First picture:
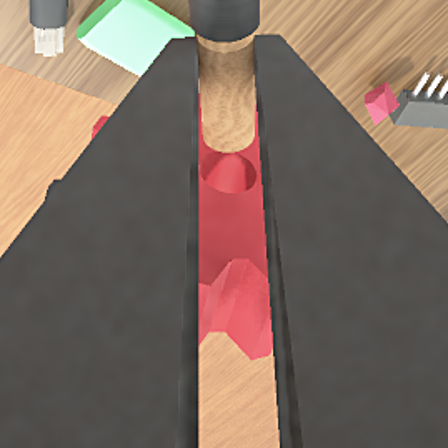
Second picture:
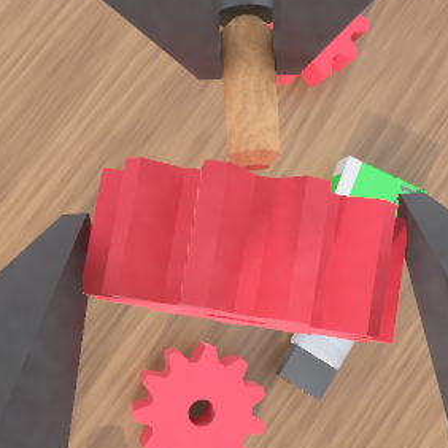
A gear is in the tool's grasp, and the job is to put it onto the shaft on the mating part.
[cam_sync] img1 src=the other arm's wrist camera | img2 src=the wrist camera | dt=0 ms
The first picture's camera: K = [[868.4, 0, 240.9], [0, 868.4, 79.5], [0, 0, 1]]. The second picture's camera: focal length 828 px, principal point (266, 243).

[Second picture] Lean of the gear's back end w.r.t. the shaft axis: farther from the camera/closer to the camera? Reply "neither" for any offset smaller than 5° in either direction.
neither
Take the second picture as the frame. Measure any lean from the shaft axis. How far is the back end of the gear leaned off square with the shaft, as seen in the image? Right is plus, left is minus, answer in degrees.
-13°
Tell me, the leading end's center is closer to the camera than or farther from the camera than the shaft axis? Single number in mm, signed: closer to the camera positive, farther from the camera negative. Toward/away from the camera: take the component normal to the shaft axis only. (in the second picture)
1.4
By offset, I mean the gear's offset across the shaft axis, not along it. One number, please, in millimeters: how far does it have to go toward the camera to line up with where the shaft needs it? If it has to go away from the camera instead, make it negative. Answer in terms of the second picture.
-1.4 mm
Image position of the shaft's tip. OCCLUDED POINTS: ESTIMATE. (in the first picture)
(229, 142)
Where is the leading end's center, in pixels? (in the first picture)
(228, 171)
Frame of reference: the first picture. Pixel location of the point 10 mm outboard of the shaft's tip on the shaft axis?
(230, 183)
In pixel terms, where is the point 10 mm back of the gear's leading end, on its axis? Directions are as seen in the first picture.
(217, 211)
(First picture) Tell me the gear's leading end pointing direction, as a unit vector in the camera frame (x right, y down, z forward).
[0.20, -0.76, -0.62]
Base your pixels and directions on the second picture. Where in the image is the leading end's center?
(255, 199)
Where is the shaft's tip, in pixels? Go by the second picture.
(255, 167)
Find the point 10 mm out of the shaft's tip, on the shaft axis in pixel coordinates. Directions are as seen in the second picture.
(259, 229)
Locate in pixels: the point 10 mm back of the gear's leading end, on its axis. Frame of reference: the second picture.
(245, 261)
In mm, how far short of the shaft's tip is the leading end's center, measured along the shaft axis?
5.5 mm
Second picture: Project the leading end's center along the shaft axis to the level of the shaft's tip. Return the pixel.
(253, 166)
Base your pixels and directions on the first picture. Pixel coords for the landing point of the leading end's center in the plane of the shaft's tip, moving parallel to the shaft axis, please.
(227, 148)
